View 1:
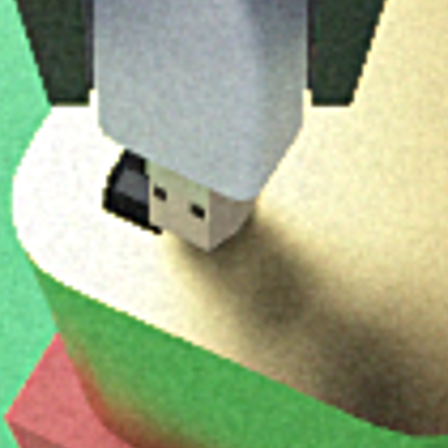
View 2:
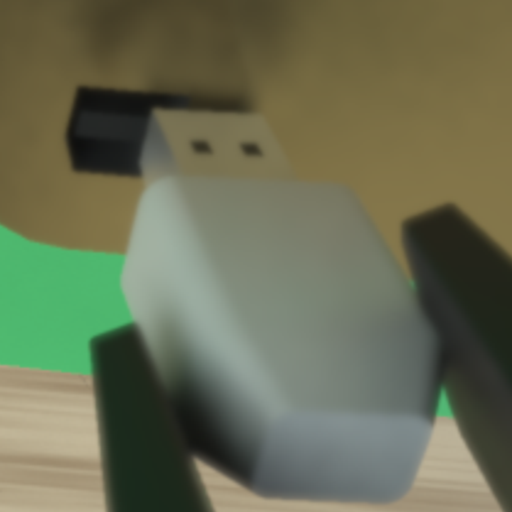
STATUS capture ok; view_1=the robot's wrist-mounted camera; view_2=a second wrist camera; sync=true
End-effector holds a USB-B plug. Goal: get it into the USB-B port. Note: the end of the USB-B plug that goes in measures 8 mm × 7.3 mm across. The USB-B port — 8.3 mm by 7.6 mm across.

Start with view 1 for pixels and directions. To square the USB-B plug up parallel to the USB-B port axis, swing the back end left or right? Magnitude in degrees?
left, 7.5°
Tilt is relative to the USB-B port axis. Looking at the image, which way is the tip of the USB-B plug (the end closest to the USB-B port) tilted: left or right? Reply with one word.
left
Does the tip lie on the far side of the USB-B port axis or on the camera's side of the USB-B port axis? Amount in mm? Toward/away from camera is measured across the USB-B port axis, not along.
camera's side, 4 mm
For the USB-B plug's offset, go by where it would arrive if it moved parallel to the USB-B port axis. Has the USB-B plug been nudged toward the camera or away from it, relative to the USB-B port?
Toward it
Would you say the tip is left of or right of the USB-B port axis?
right
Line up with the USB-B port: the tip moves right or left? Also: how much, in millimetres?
left, 4 mm
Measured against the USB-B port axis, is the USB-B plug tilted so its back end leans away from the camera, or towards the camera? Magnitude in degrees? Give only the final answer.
away, 1.8°
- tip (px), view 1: (200, 206)
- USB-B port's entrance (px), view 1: (150, 188)
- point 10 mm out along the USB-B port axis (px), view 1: (133, 129)
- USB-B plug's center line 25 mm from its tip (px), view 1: (200, 28)
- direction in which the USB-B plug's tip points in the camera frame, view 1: [0.00, 0.49, 0.87]
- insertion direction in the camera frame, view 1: [0.12, 0.44, 0.89]
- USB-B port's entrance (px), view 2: (122, 133)
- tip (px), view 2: (195, 154)
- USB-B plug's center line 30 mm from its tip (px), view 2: (311, 397)
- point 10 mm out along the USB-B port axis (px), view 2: (137, 214)
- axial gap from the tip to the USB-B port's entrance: 1 mm
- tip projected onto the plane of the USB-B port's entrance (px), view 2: (192, 143)
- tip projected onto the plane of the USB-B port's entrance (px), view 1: (202, 214)
